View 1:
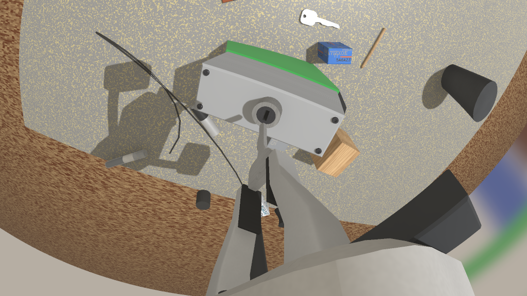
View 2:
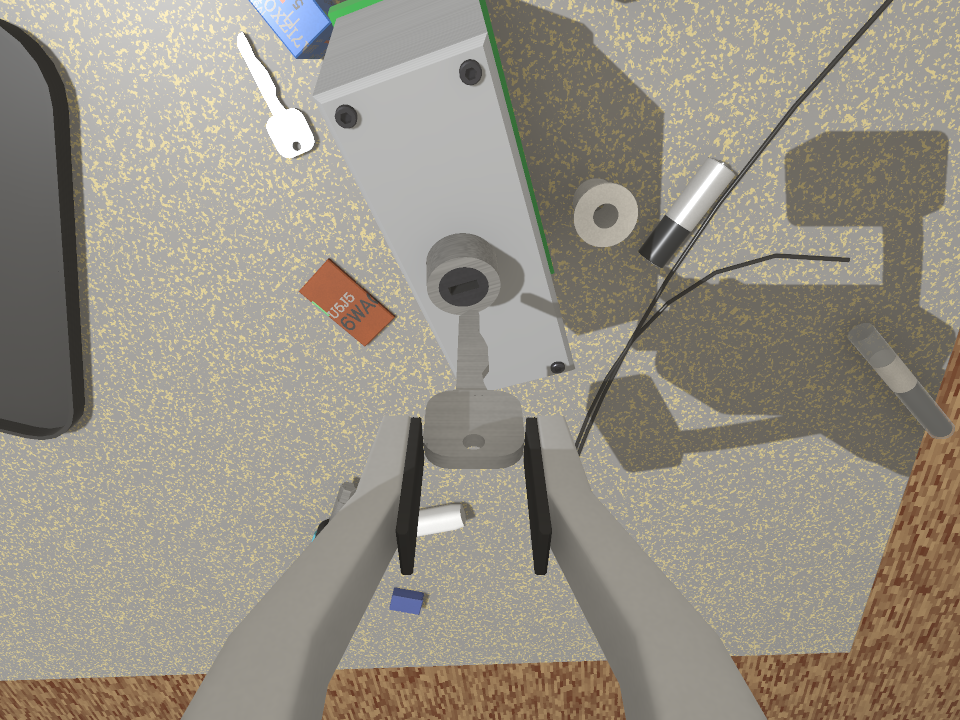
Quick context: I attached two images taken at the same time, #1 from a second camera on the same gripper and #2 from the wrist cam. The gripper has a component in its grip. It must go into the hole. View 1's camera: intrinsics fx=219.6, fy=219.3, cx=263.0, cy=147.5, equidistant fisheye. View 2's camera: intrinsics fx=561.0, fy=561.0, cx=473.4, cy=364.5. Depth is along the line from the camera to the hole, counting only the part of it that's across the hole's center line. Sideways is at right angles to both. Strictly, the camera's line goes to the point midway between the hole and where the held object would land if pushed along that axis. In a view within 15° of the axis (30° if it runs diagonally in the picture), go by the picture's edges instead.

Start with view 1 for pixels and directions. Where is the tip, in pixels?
(261, 125)
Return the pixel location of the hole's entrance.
(265, 115)
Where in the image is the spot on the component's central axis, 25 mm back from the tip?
(261, 148)
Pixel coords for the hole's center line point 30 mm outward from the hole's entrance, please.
(255, 137)
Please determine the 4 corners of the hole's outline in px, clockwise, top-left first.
(265, 109), (269, 111), (266, 121), (262, 119)
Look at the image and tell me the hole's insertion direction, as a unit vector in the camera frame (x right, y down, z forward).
[0.20, -0.54, 0.82]
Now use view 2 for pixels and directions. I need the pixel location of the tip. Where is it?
(473, 313)
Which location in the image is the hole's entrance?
(463, 287)
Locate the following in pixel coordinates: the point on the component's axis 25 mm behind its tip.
(473, 374)
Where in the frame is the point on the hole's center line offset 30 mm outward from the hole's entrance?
(471, 371)
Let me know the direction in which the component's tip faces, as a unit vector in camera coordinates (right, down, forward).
[0.00, -0.59, 0.81]
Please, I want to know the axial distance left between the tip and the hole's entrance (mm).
11.1 mm
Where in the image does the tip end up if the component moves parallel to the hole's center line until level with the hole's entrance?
(470, 285)
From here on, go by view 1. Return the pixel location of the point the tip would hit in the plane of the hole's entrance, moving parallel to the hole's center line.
(265, 117)
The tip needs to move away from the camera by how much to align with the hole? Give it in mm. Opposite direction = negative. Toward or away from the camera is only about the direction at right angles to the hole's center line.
-2.0
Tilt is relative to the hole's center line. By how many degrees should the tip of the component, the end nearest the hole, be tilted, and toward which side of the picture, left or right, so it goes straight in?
12° to the right
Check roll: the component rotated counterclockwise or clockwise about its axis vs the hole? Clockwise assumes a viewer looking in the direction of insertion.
clockwise
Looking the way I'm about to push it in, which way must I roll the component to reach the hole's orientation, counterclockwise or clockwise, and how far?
Counterclockwise, 18°.
